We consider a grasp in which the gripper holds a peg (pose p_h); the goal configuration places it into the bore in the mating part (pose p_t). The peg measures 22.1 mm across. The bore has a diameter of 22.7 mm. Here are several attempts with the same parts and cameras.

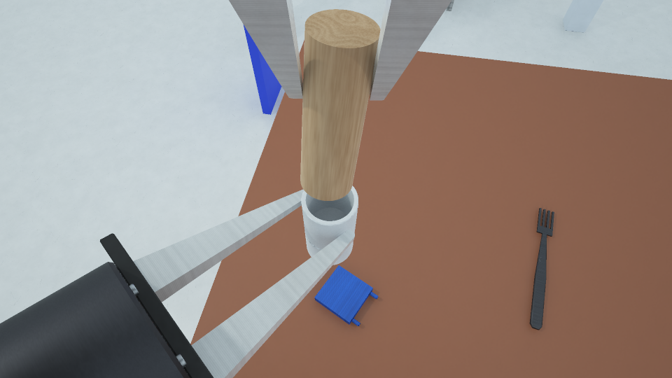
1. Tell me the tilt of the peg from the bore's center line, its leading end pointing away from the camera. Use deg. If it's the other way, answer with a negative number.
-8

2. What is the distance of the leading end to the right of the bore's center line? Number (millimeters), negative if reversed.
-1.4

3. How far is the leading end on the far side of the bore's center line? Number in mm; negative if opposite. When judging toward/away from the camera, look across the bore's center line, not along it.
-2.0
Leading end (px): (326, 180)
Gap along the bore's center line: 19.7 mm

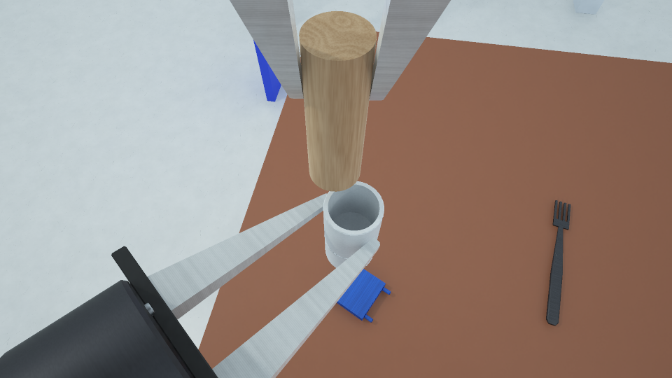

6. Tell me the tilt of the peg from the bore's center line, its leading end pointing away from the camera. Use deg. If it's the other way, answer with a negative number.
-3

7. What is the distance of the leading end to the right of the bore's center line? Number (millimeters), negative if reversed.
-9.0

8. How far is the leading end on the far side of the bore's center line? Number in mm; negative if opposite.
12.2
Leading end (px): (334, 169)
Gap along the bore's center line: 10.3 mm

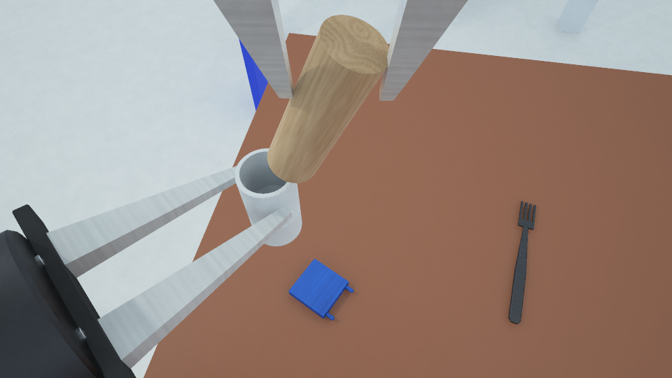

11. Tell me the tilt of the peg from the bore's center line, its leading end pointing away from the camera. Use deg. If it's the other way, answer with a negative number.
9

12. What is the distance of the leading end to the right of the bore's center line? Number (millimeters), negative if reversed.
12.6
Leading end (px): (292, 160)
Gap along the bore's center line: 7.3 mm

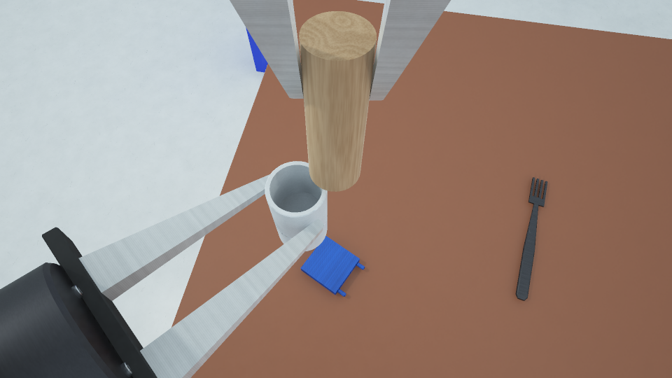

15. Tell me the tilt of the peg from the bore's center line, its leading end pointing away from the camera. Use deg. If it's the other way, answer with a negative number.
-7

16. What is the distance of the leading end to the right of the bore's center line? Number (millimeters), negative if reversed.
17.1

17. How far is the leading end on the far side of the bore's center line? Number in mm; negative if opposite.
6.1
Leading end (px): (334, 169)
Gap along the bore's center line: 3.2 mm

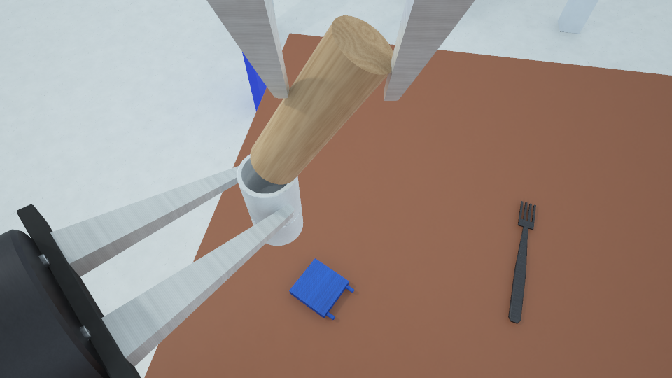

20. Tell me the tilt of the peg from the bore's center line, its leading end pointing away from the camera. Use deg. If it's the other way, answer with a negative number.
9

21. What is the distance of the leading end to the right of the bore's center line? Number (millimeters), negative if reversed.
4.6

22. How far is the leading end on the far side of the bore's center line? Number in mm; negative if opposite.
-3.4
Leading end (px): (275, 161)
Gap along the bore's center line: 11.2 mm

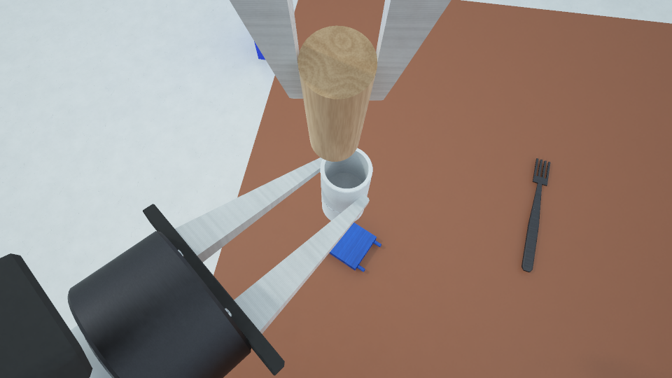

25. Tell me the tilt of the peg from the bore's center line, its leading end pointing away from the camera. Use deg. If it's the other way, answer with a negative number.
13

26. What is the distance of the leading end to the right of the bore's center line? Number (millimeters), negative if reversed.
-6.5

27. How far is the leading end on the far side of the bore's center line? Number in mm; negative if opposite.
1.1
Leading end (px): (334, 137)
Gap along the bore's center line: 27.8 mm

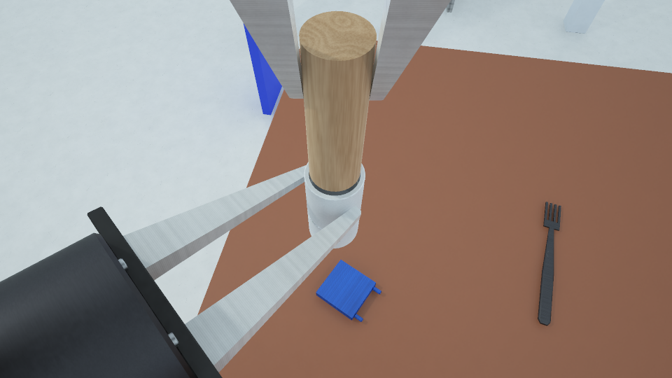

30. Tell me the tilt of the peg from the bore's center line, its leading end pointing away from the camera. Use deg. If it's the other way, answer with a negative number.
0

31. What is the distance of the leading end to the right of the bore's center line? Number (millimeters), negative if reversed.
0.0

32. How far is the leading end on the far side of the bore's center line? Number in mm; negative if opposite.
0.0
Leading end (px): (334, 169)
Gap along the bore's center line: 2.8 mm

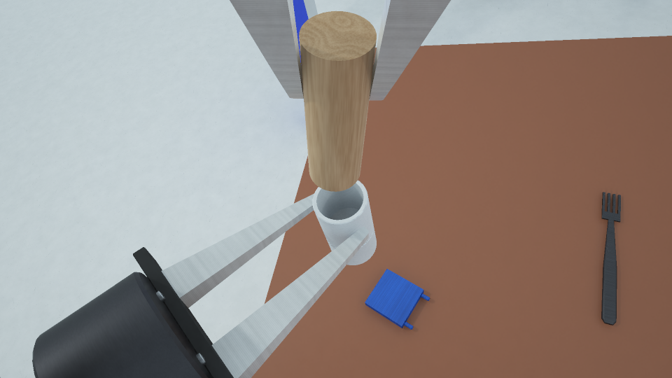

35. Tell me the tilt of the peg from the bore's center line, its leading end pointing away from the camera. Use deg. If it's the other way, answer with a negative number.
3

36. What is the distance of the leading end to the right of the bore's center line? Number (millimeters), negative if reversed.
1.6

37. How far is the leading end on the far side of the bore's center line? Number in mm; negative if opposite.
1.1
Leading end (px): (334, 169)
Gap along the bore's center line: 21.9 mm
